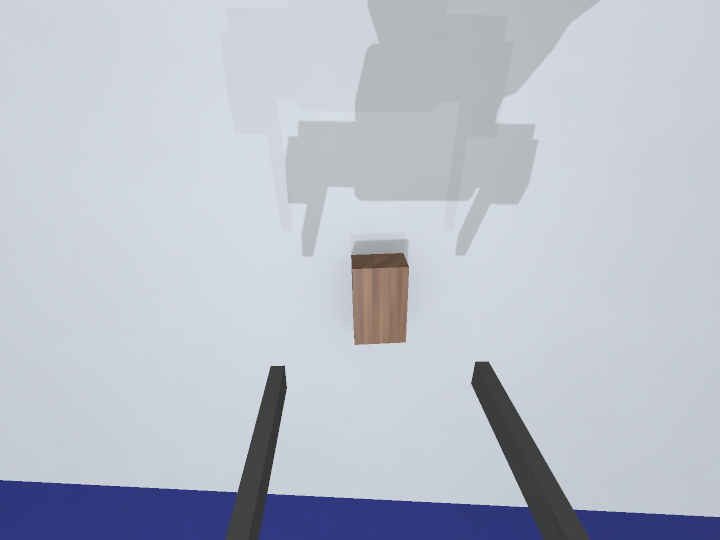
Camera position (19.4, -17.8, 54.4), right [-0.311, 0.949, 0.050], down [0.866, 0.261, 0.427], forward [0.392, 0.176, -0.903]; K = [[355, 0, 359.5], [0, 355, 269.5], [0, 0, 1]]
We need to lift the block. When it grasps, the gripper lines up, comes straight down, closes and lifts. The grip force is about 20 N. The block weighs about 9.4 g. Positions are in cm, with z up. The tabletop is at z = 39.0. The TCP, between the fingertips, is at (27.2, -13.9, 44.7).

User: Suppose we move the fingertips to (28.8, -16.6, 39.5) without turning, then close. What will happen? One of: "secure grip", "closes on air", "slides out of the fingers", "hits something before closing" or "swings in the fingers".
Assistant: hits something before closing

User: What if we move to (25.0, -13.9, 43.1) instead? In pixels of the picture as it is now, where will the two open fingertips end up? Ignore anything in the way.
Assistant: (305, 300) and (483, 298)

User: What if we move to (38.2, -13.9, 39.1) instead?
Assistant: (257, 446) and (365, 443)

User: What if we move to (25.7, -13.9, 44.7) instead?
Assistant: (298, 341) and (492, 338)
